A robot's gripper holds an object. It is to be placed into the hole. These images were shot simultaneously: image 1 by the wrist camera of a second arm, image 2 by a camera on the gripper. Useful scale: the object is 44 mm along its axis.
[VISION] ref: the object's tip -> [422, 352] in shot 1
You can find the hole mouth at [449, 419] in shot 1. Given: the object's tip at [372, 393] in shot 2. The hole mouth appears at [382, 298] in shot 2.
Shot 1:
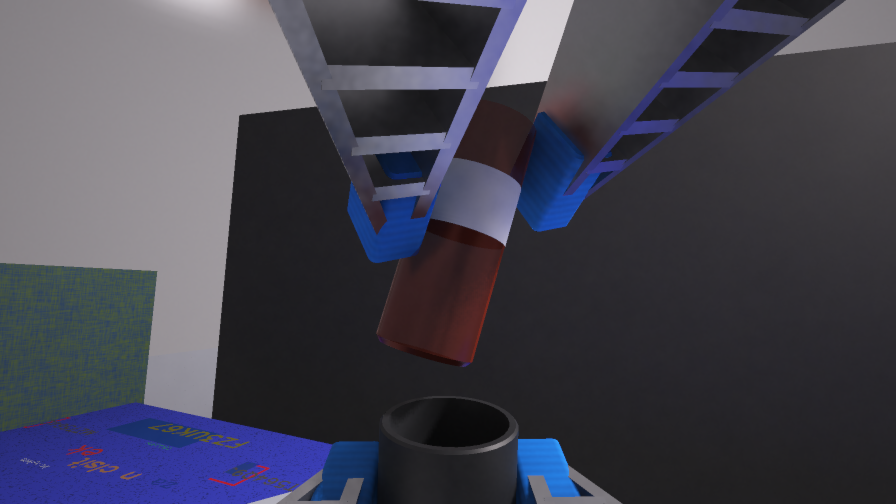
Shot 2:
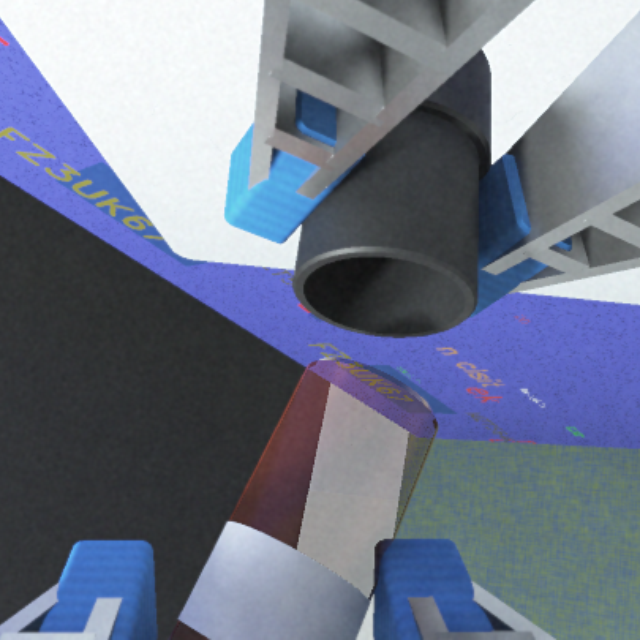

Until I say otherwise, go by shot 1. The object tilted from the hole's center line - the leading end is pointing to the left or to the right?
Left
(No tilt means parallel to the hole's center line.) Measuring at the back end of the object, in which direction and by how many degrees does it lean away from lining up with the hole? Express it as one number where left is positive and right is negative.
-15°
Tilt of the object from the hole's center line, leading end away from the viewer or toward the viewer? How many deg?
Toward, 9 deg
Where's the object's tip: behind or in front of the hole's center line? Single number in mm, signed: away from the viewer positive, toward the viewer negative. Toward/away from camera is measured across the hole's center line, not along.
+7.5
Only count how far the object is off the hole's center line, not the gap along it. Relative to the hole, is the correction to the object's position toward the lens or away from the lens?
Toward the lens
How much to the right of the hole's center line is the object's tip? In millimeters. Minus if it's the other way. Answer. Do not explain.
-4.7
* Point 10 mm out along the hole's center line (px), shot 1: [450, 357]
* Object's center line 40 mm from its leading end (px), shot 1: [485, 142]
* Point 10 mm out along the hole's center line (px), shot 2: [375, 376]
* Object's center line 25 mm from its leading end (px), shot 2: [284, 589]
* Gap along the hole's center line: 8.6 mm
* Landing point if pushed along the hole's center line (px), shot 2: [378, 331]
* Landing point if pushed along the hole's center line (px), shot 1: [421, 401]
